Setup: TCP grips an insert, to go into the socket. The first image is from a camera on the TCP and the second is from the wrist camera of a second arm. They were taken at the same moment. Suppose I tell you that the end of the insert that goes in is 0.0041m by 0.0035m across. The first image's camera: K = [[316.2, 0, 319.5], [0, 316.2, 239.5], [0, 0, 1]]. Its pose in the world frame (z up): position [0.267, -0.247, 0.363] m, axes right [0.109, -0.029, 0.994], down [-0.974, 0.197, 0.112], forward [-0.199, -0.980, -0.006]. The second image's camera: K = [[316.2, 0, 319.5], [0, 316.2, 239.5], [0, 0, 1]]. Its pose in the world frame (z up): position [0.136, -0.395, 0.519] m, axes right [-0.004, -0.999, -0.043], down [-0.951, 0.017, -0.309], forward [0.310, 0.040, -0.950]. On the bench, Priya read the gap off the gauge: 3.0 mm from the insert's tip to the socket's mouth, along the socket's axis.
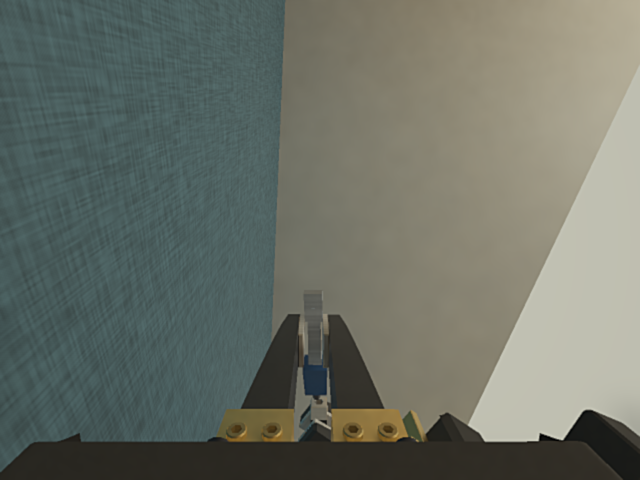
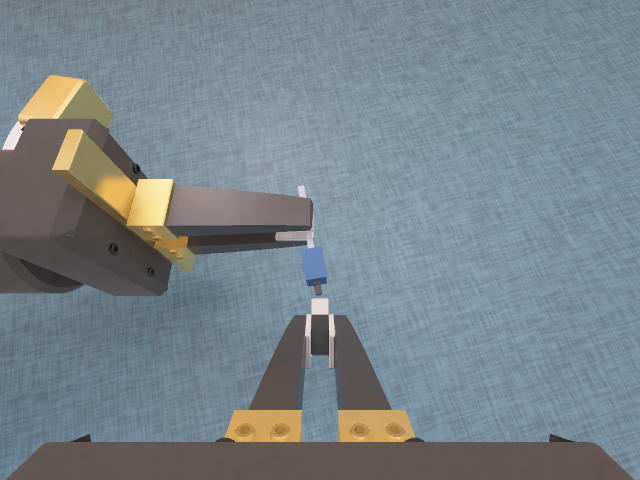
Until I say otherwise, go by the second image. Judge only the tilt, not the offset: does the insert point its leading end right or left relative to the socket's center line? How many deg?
right, 9°
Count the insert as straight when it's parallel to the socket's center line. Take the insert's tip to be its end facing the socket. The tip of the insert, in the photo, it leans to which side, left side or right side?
right
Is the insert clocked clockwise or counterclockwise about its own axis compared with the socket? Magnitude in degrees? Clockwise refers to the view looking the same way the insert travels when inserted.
Hard to tell from this view: somewhere between 24° clockwise and 5° counterclockwise. A closer look or another angle would help.
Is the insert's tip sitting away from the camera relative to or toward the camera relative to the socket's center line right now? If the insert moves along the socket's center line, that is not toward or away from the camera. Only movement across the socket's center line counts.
away
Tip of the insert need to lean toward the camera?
No
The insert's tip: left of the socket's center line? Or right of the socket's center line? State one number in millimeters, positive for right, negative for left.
-0.5
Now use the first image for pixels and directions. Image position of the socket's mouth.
(318, 401)
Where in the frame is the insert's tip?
(316, 397)
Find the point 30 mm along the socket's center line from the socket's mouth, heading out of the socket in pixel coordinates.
(319, 347)
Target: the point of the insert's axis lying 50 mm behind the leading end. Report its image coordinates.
(313, 312)
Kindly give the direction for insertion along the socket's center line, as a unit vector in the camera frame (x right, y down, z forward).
[-0.01, 0.98, 0.20]
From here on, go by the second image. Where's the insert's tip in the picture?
(318, 294)
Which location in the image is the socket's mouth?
(319, 300)
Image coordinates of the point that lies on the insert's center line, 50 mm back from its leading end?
(304, 205)
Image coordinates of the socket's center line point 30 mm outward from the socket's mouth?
(319, 241)
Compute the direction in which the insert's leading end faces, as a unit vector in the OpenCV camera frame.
[0.16, 0.89, -0.43]
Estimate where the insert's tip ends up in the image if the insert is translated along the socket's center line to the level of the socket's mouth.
(318, 300)
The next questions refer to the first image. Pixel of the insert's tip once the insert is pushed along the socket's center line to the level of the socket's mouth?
(316, 402)
